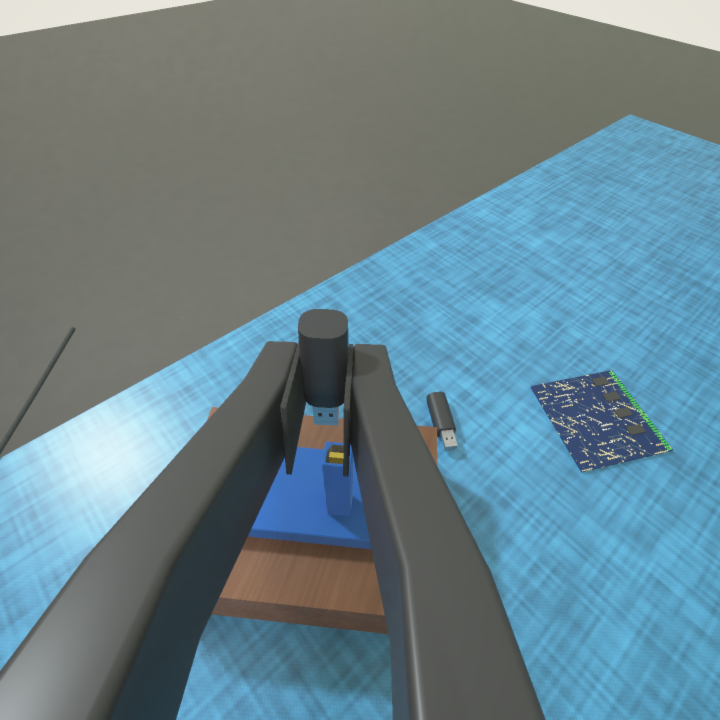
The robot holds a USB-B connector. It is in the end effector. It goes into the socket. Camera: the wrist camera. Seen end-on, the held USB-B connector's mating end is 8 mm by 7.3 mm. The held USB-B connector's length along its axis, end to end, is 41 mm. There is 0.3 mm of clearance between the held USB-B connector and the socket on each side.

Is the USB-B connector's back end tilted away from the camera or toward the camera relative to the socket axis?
Away
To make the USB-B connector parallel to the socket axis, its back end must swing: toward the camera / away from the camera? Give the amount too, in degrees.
5 degrees toward
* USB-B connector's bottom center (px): (327, 416)
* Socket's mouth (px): (337, 454)
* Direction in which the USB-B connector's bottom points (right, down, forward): [-0.03, 0.70, 0.72]
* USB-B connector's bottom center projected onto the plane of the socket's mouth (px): (329, 454)
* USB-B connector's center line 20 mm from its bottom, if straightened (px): (324, 380)
